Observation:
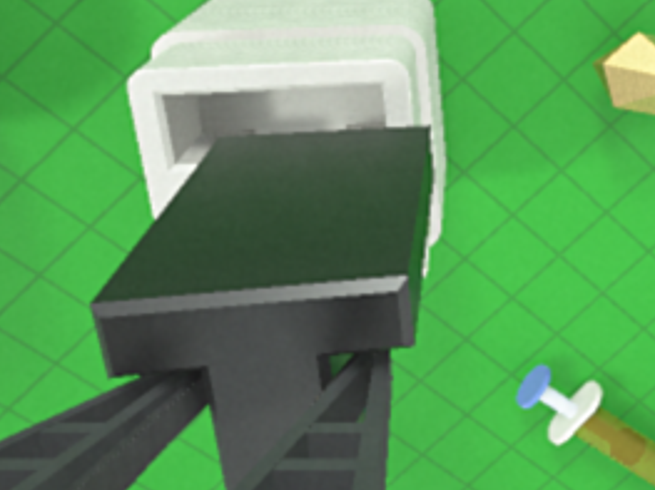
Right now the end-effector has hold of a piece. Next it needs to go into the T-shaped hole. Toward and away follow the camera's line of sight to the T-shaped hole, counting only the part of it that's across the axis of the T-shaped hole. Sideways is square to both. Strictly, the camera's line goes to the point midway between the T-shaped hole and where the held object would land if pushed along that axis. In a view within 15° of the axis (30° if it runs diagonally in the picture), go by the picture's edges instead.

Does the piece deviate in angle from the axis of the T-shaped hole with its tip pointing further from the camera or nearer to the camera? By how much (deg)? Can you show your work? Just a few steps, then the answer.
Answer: Tip at (339, 217)
50 mm back along its center line: (279, 398)
If it were straight, that would be at (281, 398)
The difference has a component of 0.8 px further from the camera
At about 7.37 px/mm, that's 0.8 / 7.37 = 0.1 mm
Its rear end leans asin(0.1 / 50) = 0° that way
Final answer: 0°
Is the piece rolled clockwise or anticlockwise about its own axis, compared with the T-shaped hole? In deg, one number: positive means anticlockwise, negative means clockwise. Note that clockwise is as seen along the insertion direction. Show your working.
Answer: Across its tip, its midline runs from (244, 224) to (431, 210)
Matched to the T-shaped hole, that would run from (244, 224) to (431, 210)
So it's rolled about 0°
Final answer: 0
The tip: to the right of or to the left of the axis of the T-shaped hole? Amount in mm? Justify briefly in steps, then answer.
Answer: Tip at (339, 217), T-shaped hole at (287, 186)
Gap along the axis ≈ 12.4 mm
Pushed straight in, it lands at (349, 188)
Its miss has a component of 58.1 px to the right
Scale that way ≈ 5.86 px/mm
Offset = 58.1 / 5.86 = 9.9 mm
Final answer: 9.9 mm right
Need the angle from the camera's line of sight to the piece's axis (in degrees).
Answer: 26
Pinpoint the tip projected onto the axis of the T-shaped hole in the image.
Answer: (273, 215)
